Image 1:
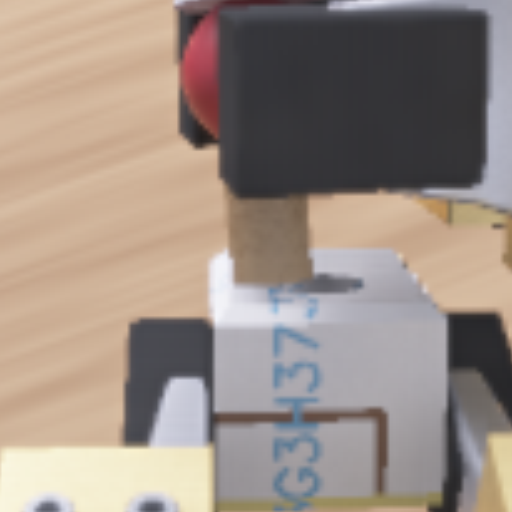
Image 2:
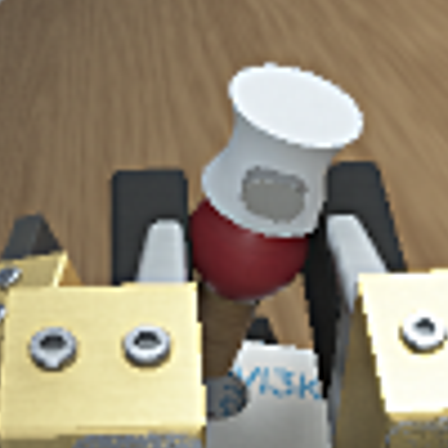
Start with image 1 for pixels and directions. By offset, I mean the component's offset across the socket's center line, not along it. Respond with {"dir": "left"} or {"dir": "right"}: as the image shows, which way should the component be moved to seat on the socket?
{"dir": "right"}
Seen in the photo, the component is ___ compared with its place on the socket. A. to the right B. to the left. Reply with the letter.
B
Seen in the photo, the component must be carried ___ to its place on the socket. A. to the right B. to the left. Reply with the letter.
A
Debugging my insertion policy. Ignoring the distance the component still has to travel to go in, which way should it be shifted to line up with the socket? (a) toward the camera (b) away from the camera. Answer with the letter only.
b
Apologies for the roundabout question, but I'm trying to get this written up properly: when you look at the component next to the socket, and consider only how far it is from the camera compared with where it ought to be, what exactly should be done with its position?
Move it farther from the camera
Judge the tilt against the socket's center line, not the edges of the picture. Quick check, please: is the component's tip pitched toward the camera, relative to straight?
Yes
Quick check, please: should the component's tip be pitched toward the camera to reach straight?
No
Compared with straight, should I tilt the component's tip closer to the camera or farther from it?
Farther from the camera.
